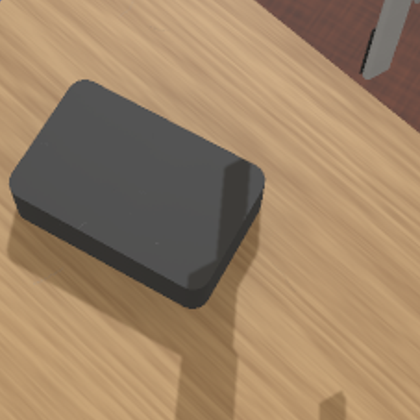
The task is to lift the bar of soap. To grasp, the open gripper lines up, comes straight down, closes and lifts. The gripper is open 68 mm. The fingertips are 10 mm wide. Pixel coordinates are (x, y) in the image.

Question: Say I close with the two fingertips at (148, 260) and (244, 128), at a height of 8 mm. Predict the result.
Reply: A finger hits the bar of soap on the way in.
